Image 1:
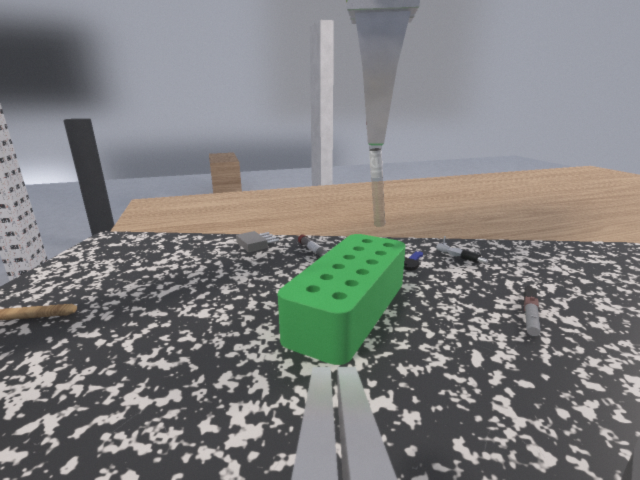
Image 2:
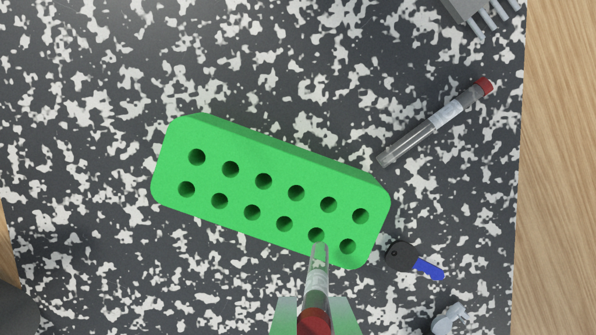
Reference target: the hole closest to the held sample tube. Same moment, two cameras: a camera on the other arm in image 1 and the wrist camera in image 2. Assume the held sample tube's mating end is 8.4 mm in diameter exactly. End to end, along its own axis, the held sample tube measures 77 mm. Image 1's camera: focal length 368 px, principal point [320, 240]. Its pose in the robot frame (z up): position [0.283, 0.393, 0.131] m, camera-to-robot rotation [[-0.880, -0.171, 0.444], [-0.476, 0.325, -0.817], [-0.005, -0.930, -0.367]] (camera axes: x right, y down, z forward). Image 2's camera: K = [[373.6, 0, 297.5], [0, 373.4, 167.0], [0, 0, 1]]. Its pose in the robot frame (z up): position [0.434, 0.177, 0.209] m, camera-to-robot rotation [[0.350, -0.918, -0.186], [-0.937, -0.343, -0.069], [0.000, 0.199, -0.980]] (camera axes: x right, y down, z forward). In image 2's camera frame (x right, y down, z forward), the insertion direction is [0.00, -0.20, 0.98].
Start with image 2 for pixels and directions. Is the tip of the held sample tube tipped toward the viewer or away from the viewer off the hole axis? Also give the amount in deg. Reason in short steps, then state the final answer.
Tip at [320, 249]
50 mm back along its center line: [316, 293]
If it were straight, that would be at [328, 307]
The difference has a component of 15.3 px toward the viewer
At about 2.58 px/mm, that's 15.3 / 2.58 = 5.9 mm
Its tail end leans asin(5.9 / 50) = 7° that way, so its tip points away from the viewer
So: 7° away

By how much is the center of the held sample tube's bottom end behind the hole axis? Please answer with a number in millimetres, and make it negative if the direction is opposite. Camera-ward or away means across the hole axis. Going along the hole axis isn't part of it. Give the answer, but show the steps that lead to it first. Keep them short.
Image 2: tip at [320, 249], hole at [316, 235]
Image 1: tip at [379, 224], hole at [380, 252]
Let g be the gap along the axis, d the offset away from image 2's camera, and s the offset to the right in image 2
s ≈ 1.0 mm
In image 2 it looks 6.8 mm out along the axis: 0.37 g + 0.93 d - 0.01 s = 6.8
In image 1 it looks 20.9 mm out along the axis: 0.92 g + 0.07 d + 0.39 s = 20.9
Solving: g = 22.4 mm, d = -1.6 mm
So: -1.6

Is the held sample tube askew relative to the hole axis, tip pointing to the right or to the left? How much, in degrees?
4° right
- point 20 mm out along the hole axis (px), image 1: [382, 228]
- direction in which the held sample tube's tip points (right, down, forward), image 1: [0.12, 0.90, 0.43]
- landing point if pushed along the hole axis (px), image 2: [317, 232]
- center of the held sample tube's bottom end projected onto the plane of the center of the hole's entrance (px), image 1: [378, 252]

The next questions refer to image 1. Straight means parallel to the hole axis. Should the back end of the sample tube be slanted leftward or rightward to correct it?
It should be slanted rightward.

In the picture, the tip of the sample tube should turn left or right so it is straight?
left
